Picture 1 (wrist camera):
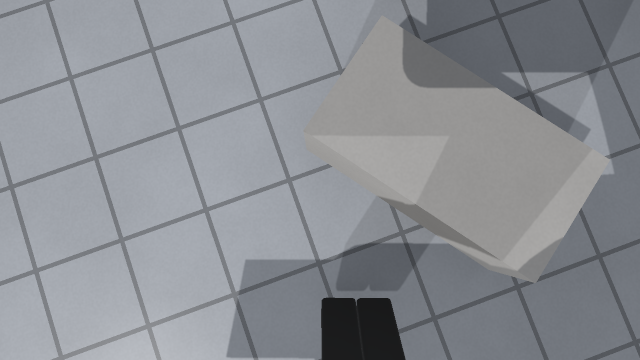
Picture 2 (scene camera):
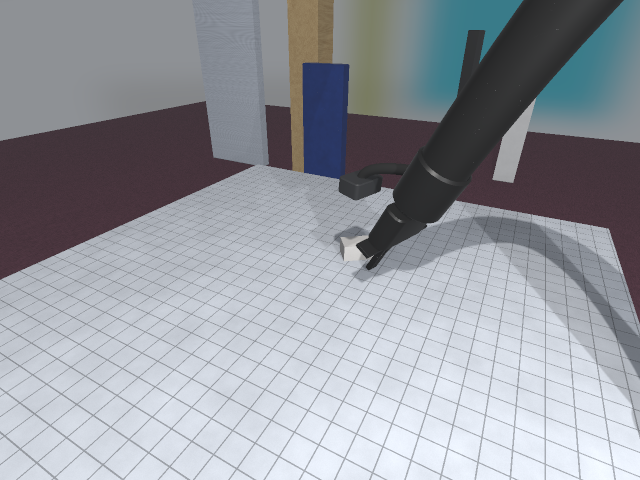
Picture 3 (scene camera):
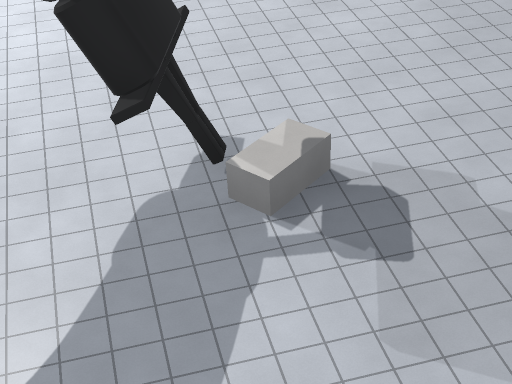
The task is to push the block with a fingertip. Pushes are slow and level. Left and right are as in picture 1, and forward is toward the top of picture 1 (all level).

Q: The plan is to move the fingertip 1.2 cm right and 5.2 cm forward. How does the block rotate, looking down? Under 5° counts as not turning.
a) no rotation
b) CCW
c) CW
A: c
